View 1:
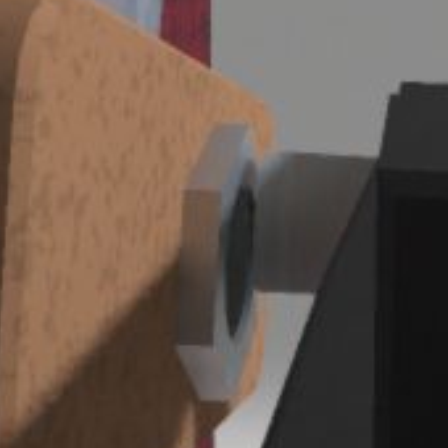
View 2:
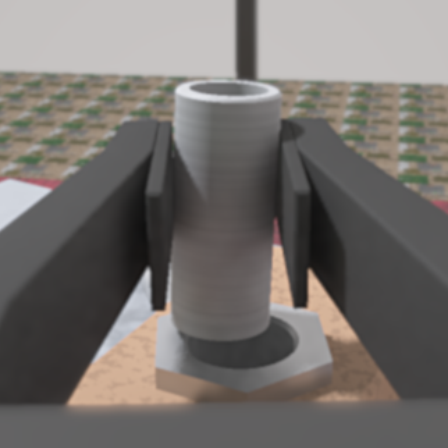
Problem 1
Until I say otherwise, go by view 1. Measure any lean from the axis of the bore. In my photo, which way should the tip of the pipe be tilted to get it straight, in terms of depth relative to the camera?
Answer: Away from the camera
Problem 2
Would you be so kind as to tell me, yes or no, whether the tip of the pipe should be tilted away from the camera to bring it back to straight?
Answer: Yes
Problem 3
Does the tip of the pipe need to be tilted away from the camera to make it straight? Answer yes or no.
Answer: yes
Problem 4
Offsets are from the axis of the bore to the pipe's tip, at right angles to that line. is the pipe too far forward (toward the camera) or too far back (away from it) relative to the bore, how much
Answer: too far back, 1.9 mm
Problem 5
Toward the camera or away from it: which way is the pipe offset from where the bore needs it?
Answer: Away
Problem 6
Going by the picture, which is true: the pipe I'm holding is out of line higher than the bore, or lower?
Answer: higher
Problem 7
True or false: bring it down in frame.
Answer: True
